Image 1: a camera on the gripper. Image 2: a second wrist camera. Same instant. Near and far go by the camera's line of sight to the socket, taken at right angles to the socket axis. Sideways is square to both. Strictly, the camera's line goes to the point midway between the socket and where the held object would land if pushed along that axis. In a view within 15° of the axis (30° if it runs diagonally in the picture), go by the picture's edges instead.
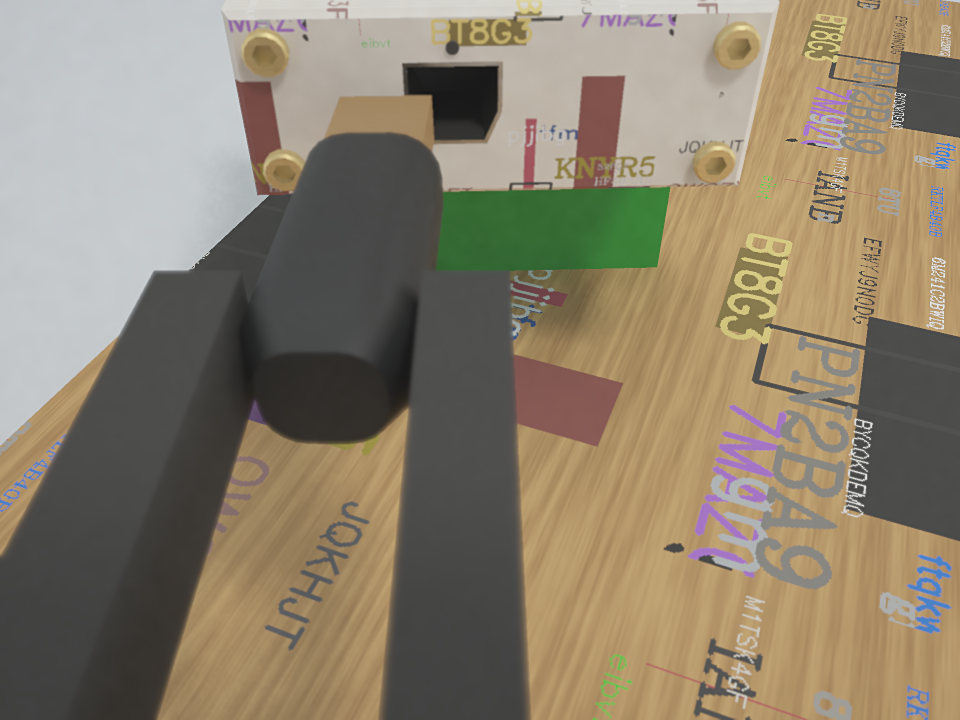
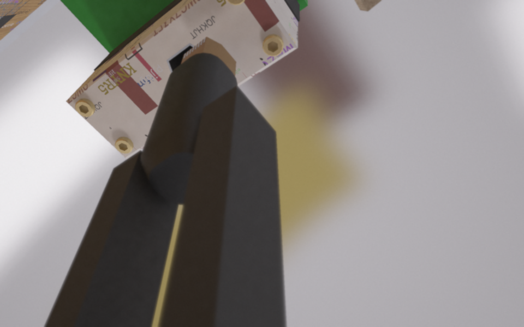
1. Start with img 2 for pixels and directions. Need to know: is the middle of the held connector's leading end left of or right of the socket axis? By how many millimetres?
3.5 mm right
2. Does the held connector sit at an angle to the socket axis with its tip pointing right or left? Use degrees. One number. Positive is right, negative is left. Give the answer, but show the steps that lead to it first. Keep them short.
Tip at (208, 59)
50 mm back along its center line: (188, 155)
If it were straight, that would be at (166, 152)
The difference has a component of 21.0 px right
At about 4.89 px/mm, that's 21.0 / 4.89 = 4.3 mm
Its tail end leans asin(4.3 / 50) = 5° that way, so its tip points left
So: -5
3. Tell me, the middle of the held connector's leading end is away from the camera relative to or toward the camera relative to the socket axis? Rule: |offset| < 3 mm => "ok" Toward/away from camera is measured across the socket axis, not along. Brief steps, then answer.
Img 2: tip at (208, 59), socket at (191, 67)
Img 1: tip at (389, 133), socket at (453, 104)
Let g be the gap along the axis, d the offset away from img 2's camera, and s the offset to the right in img 2
s ≈ 3.5 mm
In img 2 it looks -4.5 mm out along the axis: 0.45 g + 0.89 d - 0.02 s = -4.5
In img 1 it looks 3.8 mm out along the axis: 0.44 g - 0.38 d - 0.81 s = 3.8
Solving: g = 7.5 mm, d = -8.8 mm
So: toward
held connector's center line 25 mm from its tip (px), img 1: (367, 220)
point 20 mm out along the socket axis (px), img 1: (455, 173)
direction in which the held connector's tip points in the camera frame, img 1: [0.03, -0.62, 0.78]
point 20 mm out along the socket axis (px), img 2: (177, 95)
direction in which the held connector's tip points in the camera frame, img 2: [-0.02, -0.60, 0.80]
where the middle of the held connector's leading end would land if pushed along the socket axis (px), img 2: (212, 50)
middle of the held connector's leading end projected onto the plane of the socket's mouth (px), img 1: (391, 109)
